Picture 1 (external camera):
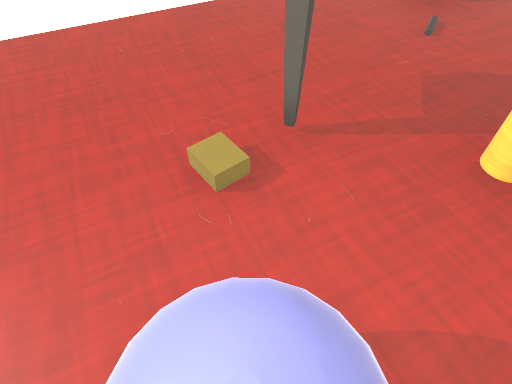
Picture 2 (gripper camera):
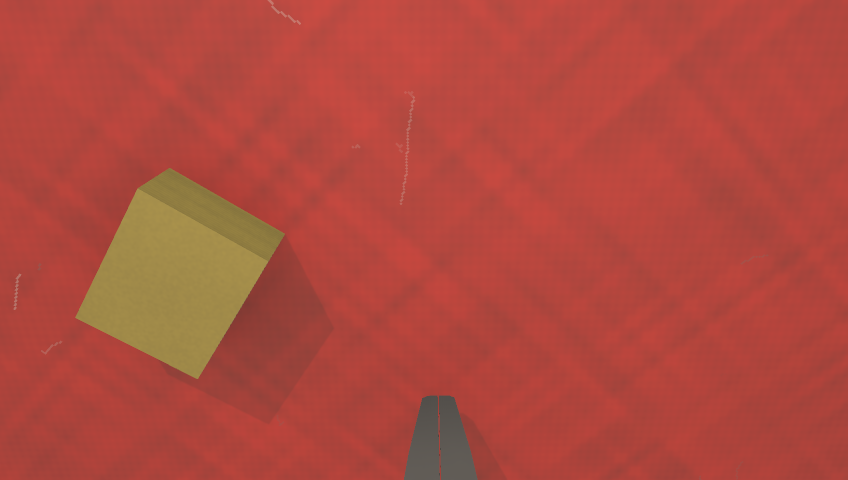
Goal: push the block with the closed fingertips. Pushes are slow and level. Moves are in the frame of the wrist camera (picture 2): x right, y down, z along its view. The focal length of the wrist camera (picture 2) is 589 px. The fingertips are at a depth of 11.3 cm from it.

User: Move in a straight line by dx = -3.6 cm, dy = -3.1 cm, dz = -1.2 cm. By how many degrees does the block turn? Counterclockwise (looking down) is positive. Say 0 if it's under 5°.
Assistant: 30

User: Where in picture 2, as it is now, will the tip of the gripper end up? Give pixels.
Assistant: (228, 245)

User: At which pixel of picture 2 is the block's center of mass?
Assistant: (183, 274)

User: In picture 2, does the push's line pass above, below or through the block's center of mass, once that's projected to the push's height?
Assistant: Above it

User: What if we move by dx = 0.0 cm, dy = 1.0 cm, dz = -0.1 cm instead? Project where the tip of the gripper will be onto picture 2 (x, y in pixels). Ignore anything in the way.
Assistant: (438, 458)
